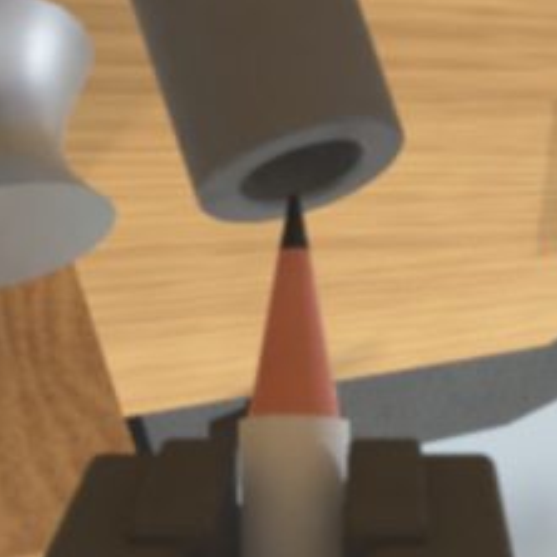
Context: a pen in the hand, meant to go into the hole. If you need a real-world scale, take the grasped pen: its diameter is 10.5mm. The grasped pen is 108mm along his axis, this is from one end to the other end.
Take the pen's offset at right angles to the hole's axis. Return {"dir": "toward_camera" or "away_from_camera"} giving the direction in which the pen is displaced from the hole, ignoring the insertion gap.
{"dir": "away_from_camera"}

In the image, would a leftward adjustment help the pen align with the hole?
No

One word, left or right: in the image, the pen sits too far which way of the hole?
left

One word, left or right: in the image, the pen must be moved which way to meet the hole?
right

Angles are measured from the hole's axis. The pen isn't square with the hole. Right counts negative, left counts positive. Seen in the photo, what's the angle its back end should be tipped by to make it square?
-19°

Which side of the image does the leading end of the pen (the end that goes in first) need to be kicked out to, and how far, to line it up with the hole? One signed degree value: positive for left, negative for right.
19°

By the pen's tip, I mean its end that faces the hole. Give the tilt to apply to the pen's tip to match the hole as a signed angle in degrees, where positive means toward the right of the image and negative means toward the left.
-19°
